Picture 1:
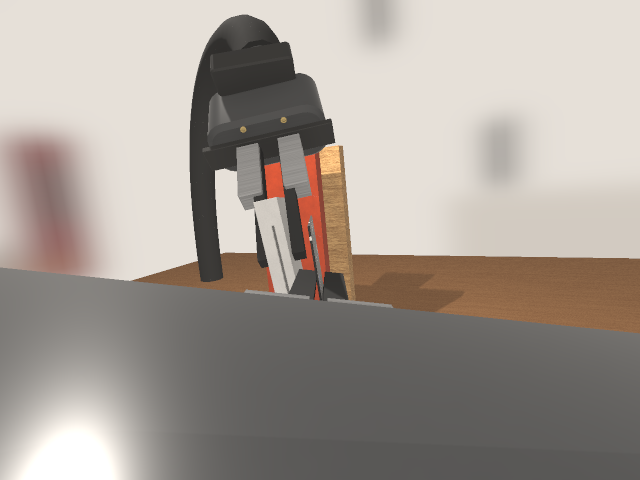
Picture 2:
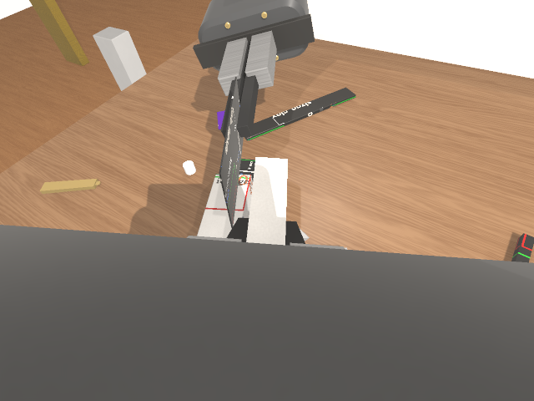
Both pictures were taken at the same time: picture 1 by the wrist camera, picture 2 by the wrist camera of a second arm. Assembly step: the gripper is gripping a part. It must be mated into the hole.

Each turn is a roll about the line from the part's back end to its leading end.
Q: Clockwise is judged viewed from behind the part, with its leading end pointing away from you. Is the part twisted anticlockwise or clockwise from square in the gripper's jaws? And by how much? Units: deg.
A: anticlockwise, 15°
